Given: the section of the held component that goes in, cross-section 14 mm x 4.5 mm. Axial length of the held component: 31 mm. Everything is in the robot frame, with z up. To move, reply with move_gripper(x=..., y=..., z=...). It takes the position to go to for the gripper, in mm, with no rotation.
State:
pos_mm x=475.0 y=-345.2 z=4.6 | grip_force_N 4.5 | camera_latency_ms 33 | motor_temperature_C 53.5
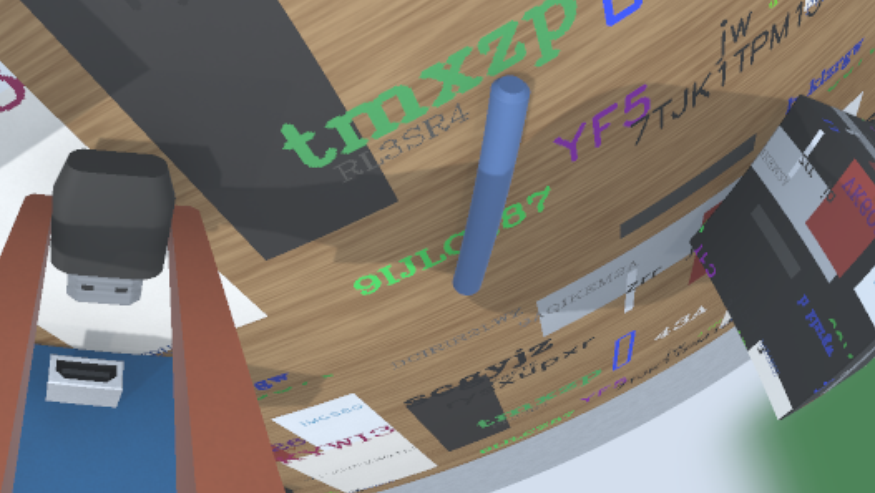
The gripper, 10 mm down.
move_gripper(x=475.0, y=-345.2, z=-5.4)
